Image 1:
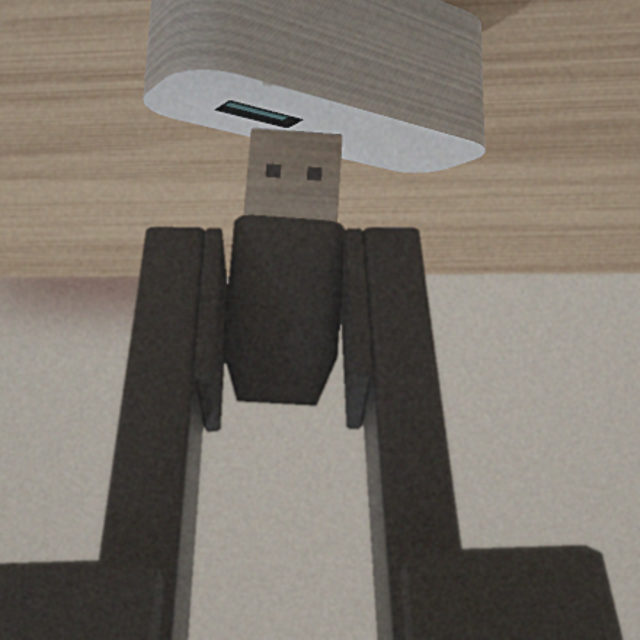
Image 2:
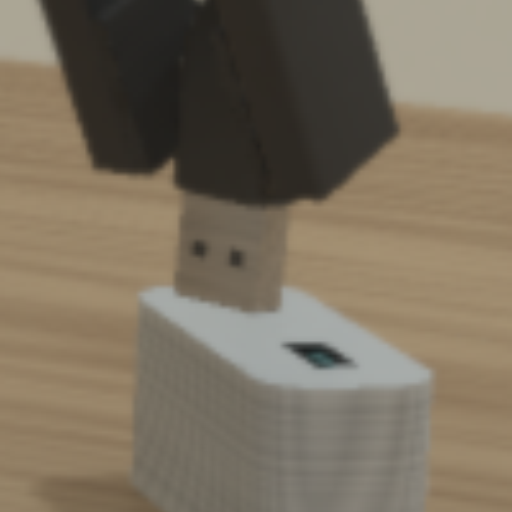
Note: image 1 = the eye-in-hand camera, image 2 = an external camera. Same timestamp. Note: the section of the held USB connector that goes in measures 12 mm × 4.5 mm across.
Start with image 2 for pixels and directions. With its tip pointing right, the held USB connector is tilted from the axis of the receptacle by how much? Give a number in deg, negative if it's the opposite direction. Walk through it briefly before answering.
Tip at (226, 302)
10 mm back along its center line: (234, 212)
If it were straight, that would be at (230, 212)
The difference has a component of 4.3 px right
At about 9.2 px/mm, that's 4.3 / 9.2 = 0.5 mm
Its tail end leans asin(0.5 / 10) = 3° that way, so its tip points left
Answer: -3

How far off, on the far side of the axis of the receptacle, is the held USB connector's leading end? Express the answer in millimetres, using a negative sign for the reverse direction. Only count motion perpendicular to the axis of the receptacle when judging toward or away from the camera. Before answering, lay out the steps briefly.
Image 2: tip at (226, 302), receptacle at (319, 355)
Image 1: tip at (296, 135), receptacle at (259, 114)
Let g be the gap along the axis, d the offset away from image 2's camera, and s the offset to the right in image 2
s ≈ -10.5 mm
In image 2 it looks 5.4 mm out along the axis: 0.98 g + 0.21 d = 5.4
In image 1 it looks 5.0 mm across the axis (right is positive): 0.67 d - 0.74 s = 5.0
Solving: g = 6.4 mm, d = -4.1 mm
Answer: -4.1

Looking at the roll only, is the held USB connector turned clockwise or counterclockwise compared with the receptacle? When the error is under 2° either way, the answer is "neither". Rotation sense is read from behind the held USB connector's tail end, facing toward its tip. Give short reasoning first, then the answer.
Across its tip, its midline runs from (185, 292) to (268, 313)
Matched to the receptacle, that would run from (210, 290) to (243, 315)
So it's rolled about 31° counterclockwise
Answer: Counterclockwise
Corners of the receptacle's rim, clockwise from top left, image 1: (213, 110), (229, 99), (305, 119), (287, 128)
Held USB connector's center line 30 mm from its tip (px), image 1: (279, 365)
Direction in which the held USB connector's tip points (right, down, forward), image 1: [0.06, -0.98, 0.21]
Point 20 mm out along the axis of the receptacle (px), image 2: (328, 175)
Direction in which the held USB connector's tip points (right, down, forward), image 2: [-0.05, 0.94, 0.33]
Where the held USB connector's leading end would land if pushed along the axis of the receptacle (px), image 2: (224, 359)
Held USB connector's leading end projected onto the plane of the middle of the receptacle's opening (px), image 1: (298, 90)
